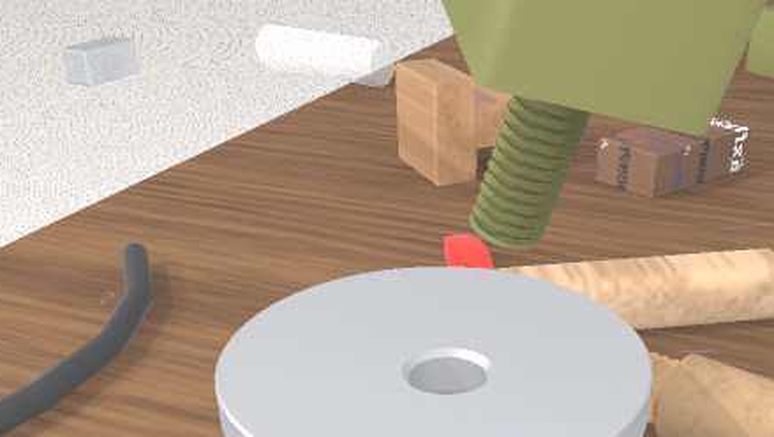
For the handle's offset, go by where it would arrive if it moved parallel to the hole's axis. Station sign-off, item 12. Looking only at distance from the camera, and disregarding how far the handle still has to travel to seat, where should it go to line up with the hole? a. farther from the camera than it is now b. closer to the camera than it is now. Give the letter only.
a
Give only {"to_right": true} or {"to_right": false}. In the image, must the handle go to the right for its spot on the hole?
{"to_right": false}
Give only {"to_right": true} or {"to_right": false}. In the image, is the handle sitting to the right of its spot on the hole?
{"to_right": true}
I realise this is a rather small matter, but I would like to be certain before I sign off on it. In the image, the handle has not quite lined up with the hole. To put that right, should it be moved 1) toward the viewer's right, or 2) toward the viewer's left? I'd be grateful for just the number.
2
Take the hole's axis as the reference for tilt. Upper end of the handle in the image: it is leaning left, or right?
right
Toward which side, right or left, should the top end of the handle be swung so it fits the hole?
left
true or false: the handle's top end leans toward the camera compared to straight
true
